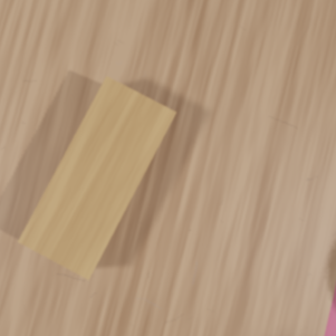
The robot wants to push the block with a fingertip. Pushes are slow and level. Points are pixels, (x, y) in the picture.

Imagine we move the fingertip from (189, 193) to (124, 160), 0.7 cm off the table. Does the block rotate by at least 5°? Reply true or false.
true
